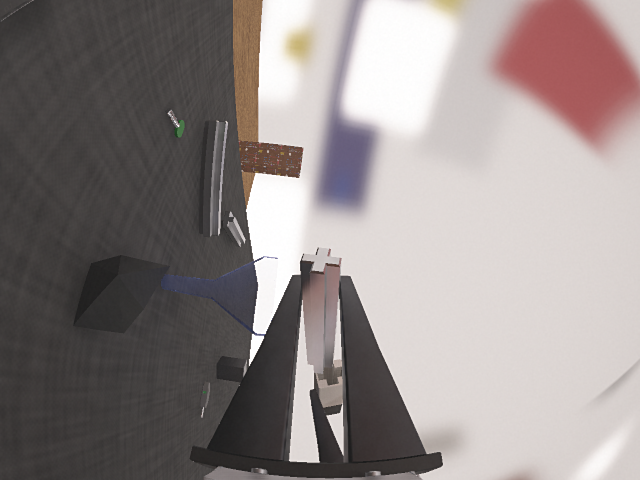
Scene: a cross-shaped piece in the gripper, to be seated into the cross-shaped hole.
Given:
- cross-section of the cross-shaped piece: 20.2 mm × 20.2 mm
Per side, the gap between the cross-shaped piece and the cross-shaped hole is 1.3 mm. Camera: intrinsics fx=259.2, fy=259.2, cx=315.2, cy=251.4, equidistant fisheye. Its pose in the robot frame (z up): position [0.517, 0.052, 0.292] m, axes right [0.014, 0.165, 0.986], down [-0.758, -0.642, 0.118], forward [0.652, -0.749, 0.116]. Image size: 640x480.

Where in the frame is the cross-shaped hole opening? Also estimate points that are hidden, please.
(330, 373)

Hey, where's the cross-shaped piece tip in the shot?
(320, 363)

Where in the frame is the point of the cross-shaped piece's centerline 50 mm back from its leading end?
(320, 328)

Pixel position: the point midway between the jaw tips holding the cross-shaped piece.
(321, 279)

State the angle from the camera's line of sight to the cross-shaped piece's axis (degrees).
27.5 degrees

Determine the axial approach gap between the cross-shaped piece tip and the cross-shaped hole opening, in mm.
20.2 mm

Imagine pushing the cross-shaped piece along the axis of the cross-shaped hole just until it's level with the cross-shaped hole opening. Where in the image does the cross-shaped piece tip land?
(320, 374)

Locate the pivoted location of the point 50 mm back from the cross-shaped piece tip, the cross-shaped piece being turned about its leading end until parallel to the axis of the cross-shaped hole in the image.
(321, 326)

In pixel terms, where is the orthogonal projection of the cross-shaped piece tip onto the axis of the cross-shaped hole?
(331, 362)

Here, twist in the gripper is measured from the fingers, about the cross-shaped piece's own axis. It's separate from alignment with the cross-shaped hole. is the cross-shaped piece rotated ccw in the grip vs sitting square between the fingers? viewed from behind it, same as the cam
no

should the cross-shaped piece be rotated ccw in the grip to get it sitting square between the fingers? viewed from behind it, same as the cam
yes

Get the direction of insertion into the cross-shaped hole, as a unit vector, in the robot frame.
[-0.24, -0.96, 0.16]

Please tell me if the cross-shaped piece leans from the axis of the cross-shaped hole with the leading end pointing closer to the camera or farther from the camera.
farther

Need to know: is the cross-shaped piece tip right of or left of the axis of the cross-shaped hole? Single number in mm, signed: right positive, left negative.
-8.8

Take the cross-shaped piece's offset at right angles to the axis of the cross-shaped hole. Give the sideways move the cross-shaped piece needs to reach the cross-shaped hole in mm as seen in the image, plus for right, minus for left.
+8.8 mm

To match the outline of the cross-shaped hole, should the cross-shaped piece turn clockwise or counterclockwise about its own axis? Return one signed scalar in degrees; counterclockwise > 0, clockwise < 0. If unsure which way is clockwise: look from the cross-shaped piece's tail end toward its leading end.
21.9

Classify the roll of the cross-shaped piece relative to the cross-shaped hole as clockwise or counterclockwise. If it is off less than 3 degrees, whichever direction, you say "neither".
clockwise

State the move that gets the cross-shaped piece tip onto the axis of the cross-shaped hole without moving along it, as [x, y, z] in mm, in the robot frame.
[0.8, 1.3, 8.8]

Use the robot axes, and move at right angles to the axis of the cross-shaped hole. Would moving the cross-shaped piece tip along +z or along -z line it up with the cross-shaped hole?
+z
